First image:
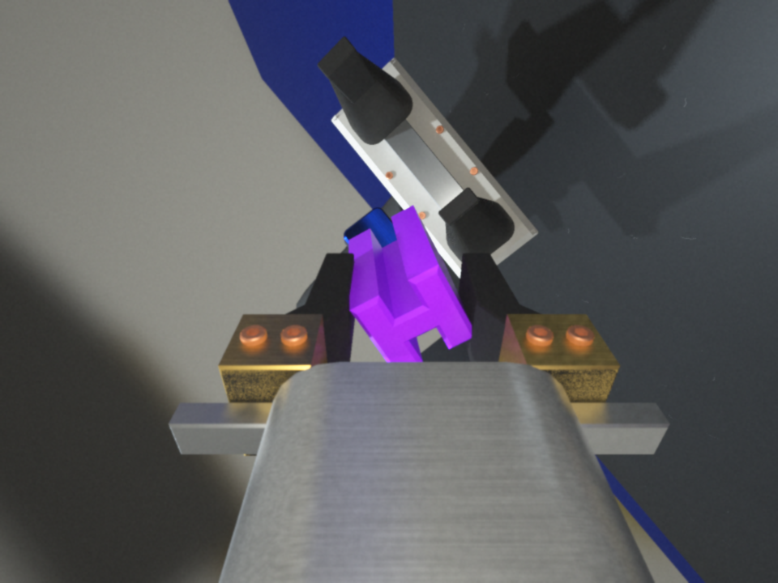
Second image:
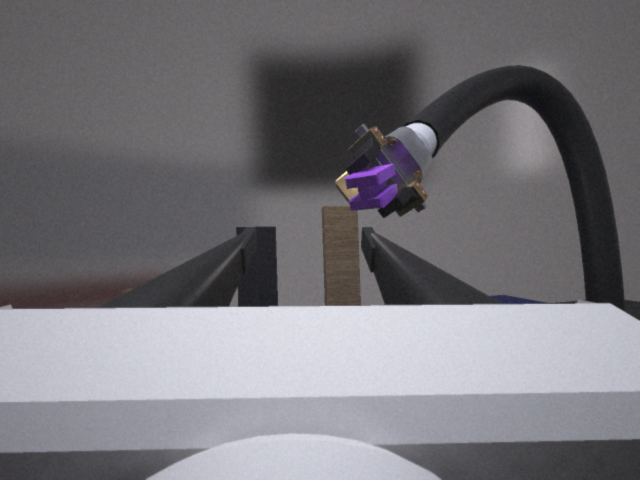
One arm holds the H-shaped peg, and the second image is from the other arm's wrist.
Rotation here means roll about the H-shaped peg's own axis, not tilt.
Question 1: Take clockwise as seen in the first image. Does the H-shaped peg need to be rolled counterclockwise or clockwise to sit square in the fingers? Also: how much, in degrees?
Clockwise, 28 degrees
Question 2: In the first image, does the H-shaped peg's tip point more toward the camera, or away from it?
Away
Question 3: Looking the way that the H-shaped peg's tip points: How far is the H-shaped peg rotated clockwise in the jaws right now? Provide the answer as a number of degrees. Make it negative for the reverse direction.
-28
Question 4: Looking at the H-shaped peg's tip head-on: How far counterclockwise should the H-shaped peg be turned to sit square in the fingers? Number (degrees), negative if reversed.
28
